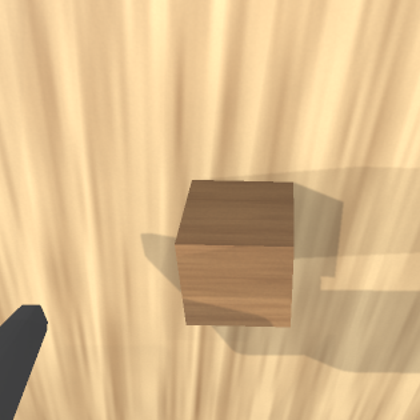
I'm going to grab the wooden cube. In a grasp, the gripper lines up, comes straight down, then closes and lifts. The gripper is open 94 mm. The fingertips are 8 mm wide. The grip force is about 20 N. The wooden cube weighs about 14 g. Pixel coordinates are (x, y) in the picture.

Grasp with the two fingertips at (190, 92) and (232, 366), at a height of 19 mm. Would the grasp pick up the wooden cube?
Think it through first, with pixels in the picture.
Way in: clear.
The fingers overlap it by 10 mm from their tips.
Width at the pads: 28 mm
Once gripped, the pads press on it head-on.
Weight: about 14 g
Center of mass: (240, 252), 6 mm horizontally from the middle of where it's gripped
The pads can hold that.
Answer: Yes
